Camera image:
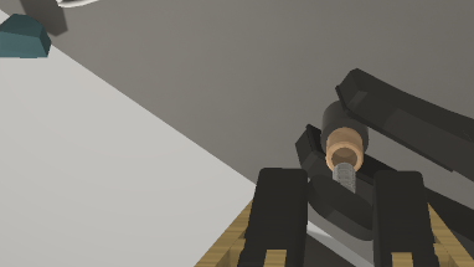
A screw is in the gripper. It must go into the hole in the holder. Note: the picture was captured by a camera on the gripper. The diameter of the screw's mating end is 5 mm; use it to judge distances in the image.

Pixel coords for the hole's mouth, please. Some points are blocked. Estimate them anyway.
(344,159)
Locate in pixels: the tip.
(344,172)
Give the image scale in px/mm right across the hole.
4.5
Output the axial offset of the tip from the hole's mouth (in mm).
2.6
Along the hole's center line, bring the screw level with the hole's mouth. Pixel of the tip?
(344,166)
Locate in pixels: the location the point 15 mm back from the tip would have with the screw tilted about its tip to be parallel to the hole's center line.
(343,205)
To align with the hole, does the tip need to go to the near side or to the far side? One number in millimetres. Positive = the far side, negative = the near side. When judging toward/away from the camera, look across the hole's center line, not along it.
-1.9
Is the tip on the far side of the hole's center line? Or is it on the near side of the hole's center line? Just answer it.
Far side
